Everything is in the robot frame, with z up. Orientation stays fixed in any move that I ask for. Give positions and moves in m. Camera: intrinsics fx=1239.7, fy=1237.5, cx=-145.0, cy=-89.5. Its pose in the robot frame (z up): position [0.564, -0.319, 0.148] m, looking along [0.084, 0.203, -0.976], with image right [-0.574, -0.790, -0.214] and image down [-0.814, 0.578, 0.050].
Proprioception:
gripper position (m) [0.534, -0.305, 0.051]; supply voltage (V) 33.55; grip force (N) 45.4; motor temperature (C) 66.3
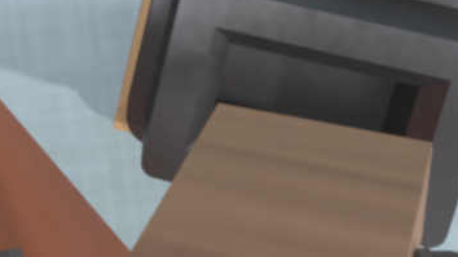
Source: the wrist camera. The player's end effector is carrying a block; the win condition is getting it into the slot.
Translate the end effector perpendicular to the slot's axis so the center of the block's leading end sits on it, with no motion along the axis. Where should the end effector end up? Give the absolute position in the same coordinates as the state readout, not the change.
[0.533, -0.305, 0.051]
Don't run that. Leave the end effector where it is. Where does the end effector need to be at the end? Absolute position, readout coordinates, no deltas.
[0.534, -0.305, 0.051]
